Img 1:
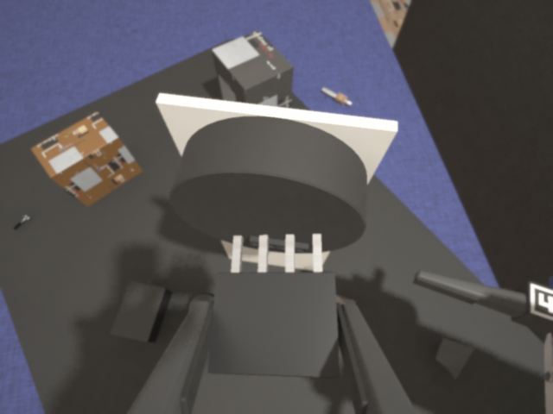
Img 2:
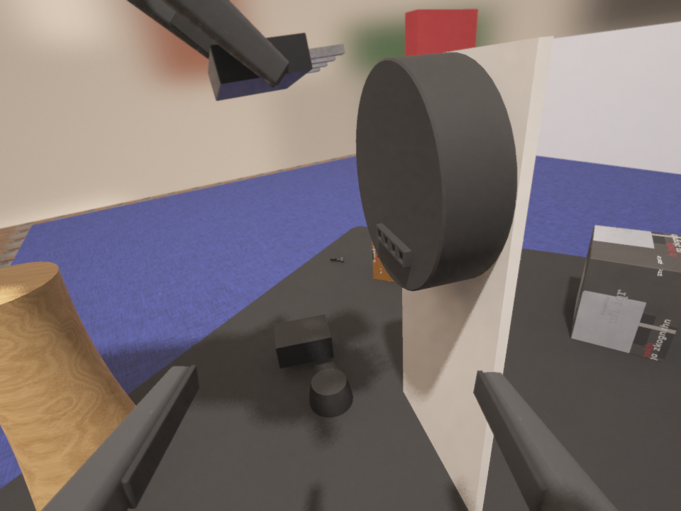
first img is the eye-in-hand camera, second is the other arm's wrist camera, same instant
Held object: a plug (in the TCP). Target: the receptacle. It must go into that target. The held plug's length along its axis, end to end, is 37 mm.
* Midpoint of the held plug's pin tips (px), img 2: (329, 59)
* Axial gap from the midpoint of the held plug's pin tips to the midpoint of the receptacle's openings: 18.8 mm
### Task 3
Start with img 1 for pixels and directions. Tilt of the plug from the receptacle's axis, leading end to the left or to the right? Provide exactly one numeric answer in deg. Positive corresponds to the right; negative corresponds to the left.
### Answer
-7
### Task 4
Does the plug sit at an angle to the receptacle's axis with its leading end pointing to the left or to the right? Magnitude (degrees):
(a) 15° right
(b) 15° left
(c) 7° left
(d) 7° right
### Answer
c
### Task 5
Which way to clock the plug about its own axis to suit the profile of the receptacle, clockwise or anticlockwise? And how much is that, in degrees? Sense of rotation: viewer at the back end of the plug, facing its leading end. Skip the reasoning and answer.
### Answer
8° clockwise
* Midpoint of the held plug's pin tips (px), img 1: (277, 236)
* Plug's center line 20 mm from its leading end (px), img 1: (275, 304)
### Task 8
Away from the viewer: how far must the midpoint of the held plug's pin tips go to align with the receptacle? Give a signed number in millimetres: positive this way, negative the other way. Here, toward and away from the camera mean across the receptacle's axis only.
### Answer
70.1
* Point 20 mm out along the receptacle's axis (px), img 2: (343, 253)
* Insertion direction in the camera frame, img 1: [0.14, -0.89, 0.42]
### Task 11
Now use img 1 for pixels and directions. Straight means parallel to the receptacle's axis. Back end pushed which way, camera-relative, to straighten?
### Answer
Toward the camera.
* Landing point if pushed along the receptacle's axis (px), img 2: (384, 54)
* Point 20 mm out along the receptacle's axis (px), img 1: (272, 284)
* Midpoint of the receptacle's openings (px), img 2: (388, 244)
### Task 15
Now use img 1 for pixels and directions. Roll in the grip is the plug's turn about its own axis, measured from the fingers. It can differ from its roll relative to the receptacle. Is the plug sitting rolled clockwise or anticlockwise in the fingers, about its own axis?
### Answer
Anticlockwise
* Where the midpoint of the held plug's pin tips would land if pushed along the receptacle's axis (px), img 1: (285, 182)
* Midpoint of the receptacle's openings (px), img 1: (278, 247)
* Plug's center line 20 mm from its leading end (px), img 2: (269, 68)
